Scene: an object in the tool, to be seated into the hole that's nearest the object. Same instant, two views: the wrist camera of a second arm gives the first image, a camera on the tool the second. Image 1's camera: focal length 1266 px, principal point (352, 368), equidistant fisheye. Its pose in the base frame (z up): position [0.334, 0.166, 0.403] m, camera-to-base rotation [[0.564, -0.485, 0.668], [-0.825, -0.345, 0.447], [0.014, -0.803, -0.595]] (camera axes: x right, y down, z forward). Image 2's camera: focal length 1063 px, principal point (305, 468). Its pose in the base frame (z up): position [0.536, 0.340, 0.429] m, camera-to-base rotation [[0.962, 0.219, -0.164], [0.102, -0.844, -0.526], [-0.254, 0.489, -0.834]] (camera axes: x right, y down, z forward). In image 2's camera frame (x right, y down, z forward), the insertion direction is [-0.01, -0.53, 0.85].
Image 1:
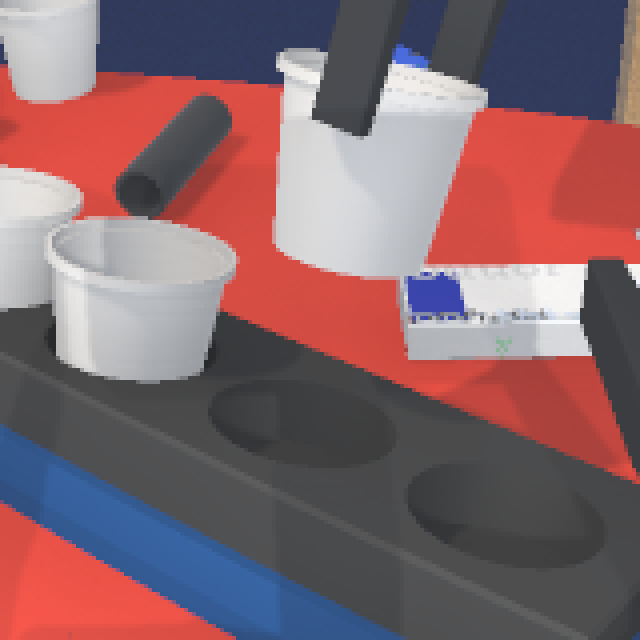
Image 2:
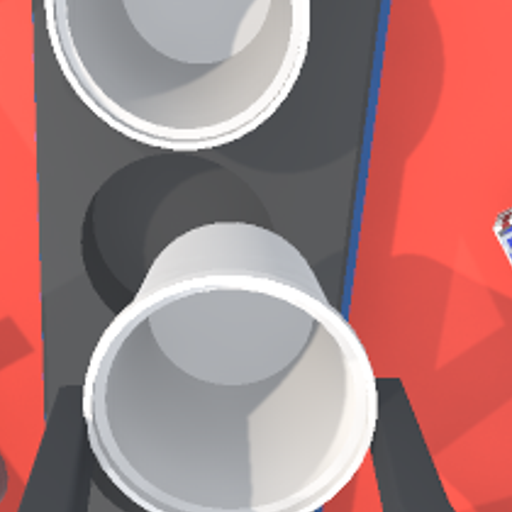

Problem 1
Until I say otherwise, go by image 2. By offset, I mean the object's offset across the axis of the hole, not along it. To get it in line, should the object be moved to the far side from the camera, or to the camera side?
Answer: To the far side from the camera, 4 mm.
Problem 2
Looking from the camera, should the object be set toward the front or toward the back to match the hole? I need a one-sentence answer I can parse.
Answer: It should be set toward the back.
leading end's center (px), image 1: (348, 252)
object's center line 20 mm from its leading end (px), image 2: (231, 368)
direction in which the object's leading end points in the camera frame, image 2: [-0.06, -0.53, 0.85]
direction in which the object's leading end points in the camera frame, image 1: [-0.19, 0.92, 0.36]
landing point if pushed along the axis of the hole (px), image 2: (239, 241)
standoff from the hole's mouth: 29 mm
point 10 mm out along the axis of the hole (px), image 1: (311, 370)
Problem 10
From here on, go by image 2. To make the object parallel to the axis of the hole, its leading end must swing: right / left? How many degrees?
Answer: 2.8 degrees right
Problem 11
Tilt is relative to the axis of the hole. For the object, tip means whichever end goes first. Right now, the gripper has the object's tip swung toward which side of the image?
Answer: Left
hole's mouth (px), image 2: (179, 251)
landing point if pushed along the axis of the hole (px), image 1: (323, 399)
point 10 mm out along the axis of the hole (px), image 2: (173, 272)
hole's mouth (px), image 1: (303, 420)
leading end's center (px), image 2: (231, 308)
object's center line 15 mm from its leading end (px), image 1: (364, 171)
